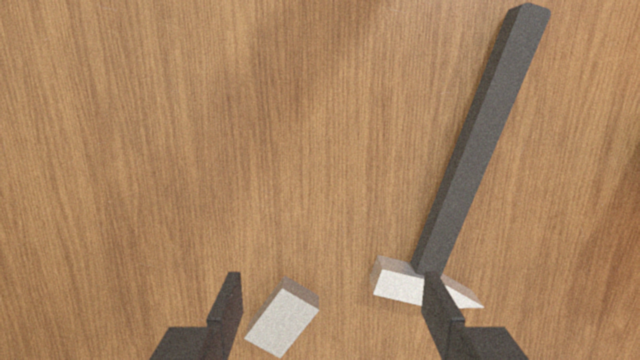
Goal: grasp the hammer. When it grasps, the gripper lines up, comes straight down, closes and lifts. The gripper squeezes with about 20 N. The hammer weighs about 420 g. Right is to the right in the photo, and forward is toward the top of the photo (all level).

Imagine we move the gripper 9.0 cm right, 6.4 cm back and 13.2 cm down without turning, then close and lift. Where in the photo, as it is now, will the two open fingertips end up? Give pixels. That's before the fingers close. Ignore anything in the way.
(381, 265) and (474, 265)

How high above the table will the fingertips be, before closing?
0.9 cm

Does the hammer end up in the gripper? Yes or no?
No
